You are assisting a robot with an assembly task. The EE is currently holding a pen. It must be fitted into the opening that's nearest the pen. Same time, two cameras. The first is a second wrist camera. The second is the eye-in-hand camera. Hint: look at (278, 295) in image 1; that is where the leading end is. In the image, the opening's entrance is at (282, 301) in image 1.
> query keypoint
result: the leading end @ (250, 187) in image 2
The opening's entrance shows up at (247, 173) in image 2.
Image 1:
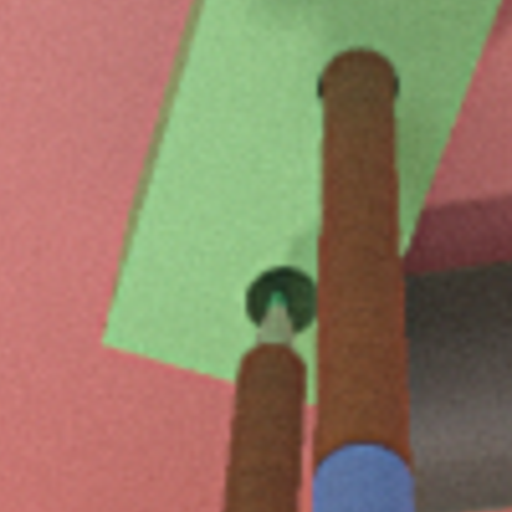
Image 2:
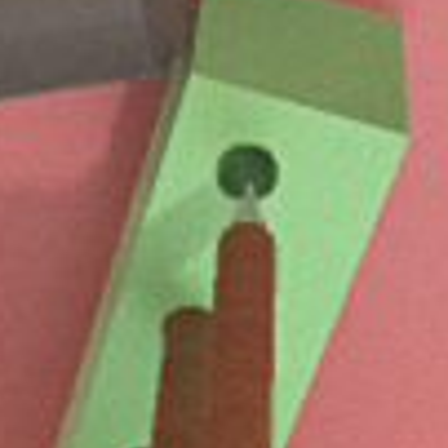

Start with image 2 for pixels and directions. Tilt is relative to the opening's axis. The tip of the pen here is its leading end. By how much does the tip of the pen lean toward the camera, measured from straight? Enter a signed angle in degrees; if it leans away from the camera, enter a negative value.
-3°
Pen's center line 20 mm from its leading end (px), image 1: (270, 387)
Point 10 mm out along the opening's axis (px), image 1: (280, 341)
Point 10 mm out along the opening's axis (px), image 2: (243, 211)
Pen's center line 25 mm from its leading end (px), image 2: (245, 278)
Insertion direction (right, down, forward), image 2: [0.10, -0.64, 0.76]
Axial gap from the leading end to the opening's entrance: 1.2 mm
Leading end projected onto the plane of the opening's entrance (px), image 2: (250, 182)
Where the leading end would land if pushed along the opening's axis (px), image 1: (278, 291)
